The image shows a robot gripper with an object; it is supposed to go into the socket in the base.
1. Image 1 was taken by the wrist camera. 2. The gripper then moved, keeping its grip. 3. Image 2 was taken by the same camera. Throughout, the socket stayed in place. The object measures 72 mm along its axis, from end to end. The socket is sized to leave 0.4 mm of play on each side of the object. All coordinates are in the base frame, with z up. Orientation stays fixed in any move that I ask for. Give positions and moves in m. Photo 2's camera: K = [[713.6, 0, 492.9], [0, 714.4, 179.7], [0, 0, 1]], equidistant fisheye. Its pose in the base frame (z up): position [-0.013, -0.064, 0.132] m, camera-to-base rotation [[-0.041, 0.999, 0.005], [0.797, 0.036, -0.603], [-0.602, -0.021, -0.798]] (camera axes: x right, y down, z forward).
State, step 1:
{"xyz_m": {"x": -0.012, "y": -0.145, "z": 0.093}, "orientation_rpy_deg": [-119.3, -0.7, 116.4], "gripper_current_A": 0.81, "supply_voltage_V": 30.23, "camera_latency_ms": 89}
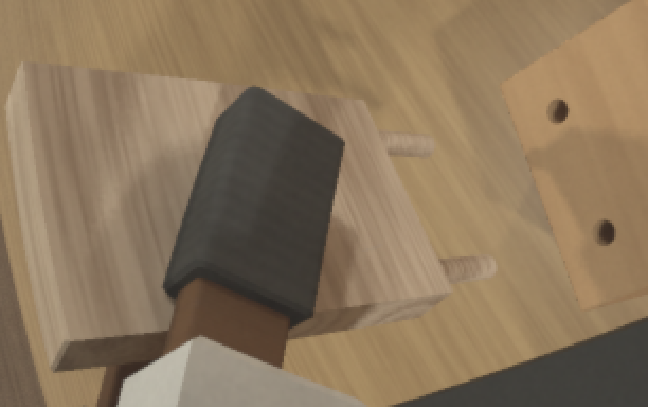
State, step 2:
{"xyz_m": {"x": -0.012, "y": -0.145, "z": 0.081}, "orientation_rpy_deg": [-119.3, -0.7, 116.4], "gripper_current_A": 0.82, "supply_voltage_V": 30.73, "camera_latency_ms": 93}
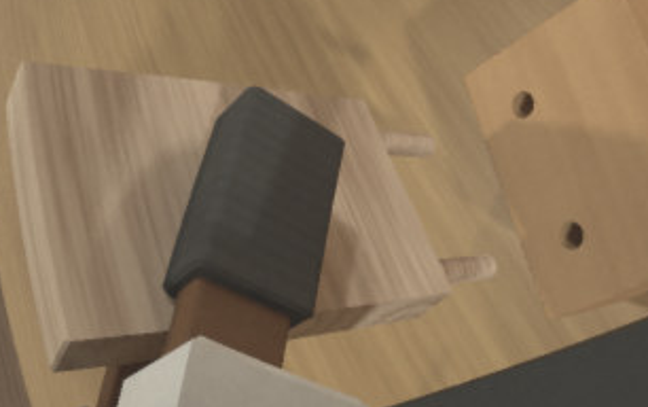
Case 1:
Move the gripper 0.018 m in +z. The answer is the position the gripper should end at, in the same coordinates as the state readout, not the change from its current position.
{"x": -0.012, "y": -0.145, "z": 0.099}
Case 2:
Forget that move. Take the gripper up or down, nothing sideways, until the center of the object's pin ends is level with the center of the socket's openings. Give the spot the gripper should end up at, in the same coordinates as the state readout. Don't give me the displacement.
{"x": -0.012, "y": -0.145, "z": 0.073}
